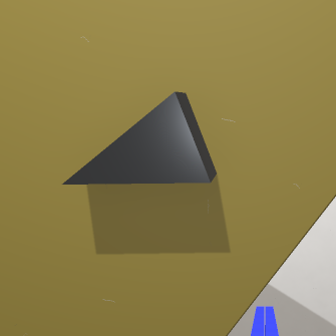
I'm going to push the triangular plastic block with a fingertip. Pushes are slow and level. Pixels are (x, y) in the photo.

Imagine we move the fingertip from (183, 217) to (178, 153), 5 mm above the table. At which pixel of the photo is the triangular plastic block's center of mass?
(155, 151)

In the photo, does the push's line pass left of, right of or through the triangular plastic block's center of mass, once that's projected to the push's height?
Right of it

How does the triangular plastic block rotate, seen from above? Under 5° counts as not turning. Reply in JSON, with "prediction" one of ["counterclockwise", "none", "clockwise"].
{"prediction": "counterclockwise"}
